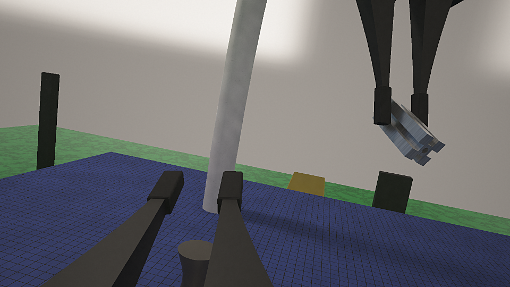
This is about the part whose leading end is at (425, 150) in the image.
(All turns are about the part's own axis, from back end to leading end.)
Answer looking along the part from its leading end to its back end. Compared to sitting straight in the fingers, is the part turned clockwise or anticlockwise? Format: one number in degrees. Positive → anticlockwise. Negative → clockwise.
-18.3
